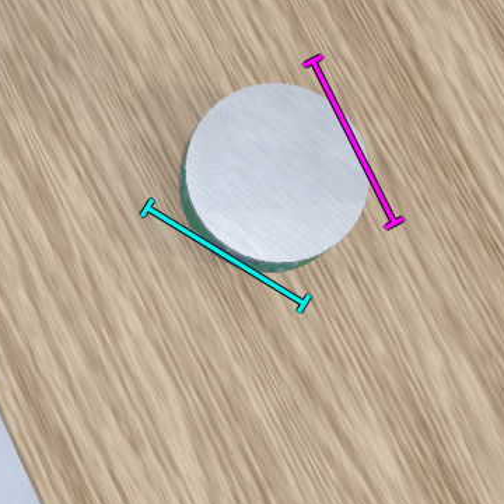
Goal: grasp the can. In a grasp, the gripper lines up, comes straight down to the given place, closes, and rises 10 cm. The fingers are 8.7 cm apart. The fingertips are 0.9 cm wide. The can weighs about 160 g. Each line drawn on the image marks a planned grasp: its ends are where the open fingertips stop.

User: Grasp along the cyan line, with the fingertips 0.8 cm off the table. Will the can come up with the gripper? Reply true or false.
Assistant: false
